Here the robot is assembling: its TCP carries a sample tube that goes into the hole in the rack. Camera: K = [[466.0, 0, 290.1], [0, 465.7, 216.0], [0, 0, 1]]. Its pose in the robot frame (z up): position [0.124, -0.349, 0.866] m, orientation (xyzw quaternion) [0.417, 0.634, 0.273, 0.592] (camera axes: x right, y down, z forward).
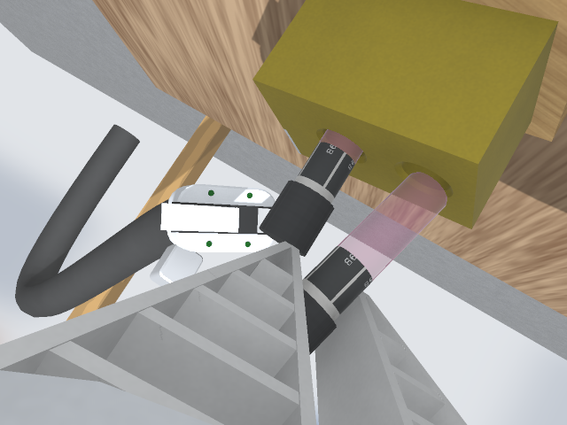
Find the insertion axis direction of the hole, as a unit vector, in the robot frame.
[0.00, 0.00, -1.00]
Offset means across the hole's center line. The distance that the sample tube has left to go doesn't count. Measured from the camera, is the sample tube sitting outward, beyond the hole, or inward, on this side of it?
Inward
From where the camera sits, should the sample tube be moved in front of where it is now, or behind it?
behind
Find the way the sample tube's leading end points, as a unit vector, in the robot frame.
[0.10, 0.24, -0.97]
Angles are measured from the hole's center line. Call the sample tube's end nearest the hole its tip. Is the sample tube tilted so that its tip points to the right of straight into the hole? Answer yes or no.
yes
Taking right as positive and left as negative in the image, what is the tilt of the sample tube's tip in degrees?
14°
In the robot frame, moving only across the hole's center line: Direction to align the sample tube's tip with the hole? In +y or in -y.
-y
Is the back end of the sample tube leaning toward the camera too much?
Yes
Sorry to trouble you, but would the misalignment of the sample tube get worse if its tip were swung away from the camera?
Yes
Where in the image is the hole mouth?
[423, 180]
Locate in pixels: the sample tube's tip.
[429, 188]
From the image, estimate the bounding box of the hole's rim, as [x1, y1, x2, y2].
[399, 164, 447, 194]
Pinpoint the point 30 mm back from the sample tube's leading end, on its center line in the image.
[341, 276]
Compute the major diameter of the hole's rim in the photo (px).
54 px
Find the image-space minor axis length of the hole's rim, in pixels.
19 px
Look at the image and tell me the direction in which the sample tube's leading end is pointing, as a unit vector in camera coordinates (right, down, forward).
[0.71, -0.67, 0.21]
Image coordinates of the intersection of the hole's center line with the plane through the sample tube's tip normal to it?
[420, 185]
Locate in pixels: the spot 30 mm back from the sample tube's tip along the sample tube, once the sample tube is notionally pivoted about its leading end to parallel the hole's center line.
[366, 297]
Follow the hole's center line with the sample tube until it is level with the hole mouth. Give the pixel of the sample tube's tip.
[432, 183]
